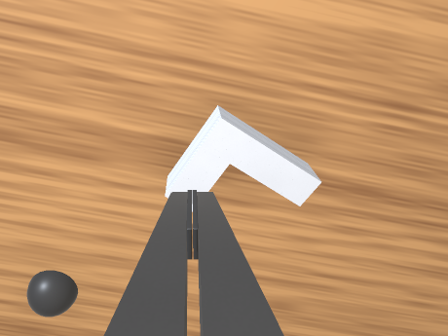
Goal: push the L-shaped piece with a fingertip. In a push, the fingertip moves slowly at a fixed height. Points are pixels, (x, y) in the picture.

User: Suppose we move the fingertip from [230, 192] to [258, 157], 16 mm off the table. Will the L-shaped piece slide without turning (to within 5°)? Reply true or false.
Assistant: false
